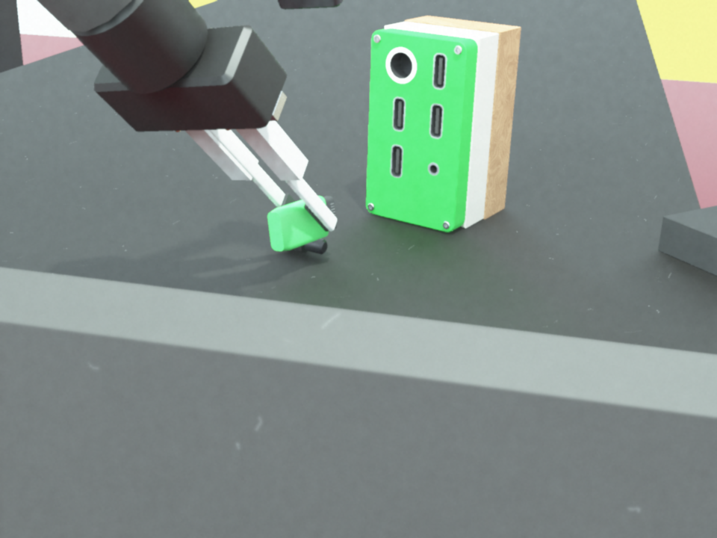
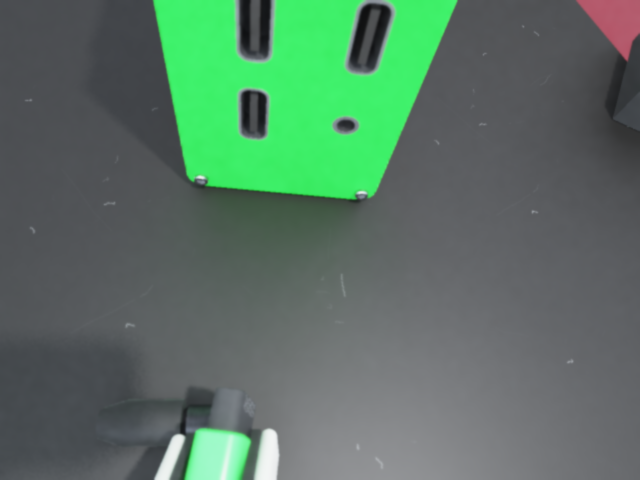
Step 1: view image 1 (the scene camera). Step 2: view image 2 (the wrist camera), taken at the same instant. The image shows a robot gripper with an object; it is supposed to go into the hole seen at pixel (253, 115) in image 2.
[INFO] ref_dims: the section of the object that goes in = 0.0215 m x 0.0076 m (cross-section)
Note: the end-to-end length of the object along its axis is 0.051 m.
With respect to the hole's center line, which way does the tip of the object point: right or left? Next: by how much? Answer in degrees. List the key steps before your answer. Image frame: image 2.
Tip at (237, 396)
10 mm back along its center line: (229, 437)
If it were straight, that would be at (233, 437)
The difference has a component of 4.0 px left
At about 3.99 px/mm, that's 4.0 / 3.99 = 1.0 mm
Its rear end leans asin(1.0 / 10) = 6° that way, so its tip points right
Answer: Right, 6°
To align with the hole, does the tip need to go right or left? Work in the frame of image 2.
Left
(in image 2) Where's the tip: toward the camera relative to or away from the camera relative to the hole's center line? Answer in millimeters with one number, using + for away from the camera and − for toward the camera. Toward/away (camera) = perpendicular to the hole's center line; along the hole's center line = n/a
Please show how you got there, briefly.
Image 2: tip at (237, 396), hole at (253, 115)
Image 1: tip at (331, 212), hole at (396, 161)
Let g be the gap along the axis, d the offset away from image 2's camera, and s the offset to the right in image 2
s ≈ 3.9 mm
In image 2 it looks 71.9 mm out along the axis: 0.75 g + 0.66 d - 0.01 s = 71.9
In image 1 it looks 14.3 mm across the axis (down is positive): 0.85 d + 0.53 s = 14.3
Solving: g = 83.3 mm, d = 14.4 mm
Answer: 14.4
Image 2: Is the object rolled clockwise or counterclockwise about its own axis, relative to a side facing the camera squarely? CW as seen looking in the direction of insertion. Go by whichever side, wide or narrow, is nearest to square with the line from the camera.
Counterclockwise
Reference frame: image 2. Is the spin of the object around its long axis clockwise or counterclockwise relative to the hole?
Counterclockwise
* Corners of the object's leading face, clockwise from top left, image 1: (324, 195), (333, 196), (337, 229), (328, 228)
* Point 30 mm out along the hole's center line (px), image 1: (373, 170)
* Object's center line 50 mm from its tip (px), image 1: (276, 231)
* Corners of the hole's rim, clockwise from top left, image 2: (240, 88), (267, 91), (265, 139), (241, 136)
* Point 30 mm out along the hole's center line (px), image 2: (244, 195)
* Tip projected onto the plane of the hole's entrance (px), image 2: (262, 145)
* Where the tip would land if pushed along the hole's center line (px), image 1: (399, 182)
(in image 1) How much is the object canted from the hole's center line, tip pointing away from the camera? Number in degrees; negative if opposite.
-5
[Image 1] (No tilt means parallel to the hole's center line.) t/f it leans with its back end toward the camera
false
